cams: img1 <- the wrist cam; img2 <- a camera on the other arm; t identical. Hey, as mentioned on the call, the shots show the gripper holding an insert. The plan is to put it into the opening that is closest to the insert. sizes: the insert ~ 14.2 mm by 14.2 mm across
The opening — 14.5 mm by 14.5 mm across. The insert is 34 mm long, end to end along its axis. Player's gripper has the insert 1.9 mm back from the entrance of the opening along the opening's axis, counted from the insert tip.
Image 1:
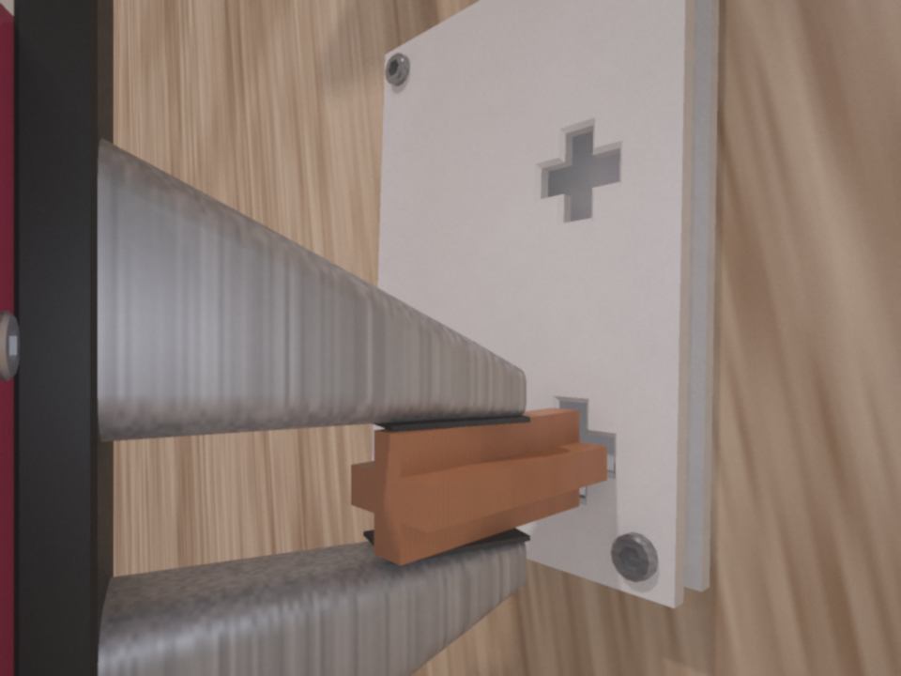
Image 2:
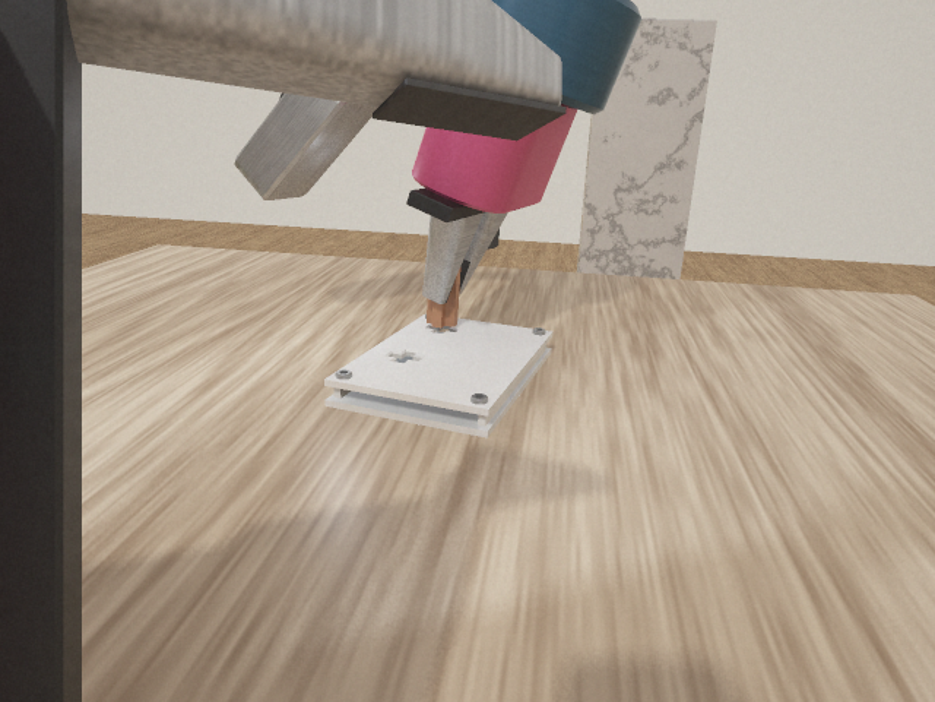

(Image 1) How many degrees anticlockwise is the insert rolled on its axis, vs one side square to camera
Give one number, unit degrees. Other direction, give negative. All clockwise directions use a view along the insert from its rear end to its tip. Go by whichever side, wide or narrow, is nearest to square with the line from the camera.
-18.2
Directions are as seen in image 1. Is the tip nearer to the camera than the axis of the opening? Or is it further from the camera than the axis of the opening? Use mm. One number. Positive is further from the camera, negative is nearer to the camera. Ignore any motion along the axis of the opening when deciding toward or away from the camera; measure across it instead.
-0.4
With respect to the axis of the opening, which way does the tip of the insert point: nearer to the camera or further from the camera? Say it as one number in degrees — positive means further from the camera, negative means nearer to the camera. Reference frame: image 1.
-1.4
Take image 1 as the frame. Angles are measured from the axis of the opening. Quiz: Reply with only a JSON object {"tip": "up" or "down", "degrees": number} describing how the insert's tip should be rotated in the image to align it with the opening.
{"tip": "down", "degrees": 2.0}
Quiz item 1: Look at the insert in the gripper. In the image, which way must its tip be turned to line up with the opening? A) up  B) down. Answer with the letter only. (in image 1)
B
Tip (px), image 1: (565, 456)
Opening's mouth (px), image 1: (569, 449)
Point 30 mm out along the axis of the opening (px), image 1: (424, 470)
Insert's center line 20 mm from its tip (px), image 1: (473, 476)
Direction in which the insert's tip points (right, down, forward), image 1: [0.73, 0.00, 0.68]
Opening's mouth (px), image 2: (442, 328)
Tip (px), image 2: (441, 323)
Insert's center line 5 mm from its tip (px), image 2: (442, 313)
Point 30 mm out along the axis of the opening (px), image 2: (443, 267)
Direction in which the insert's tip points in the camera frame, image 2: [-0.06, 0.95, 0.31]
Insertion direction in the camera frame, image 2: [-0.03, 0.94, 0.34]
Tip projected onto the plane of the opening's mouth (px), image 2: (441, 327)
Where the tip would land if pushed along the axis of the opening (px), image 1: (572, 454)
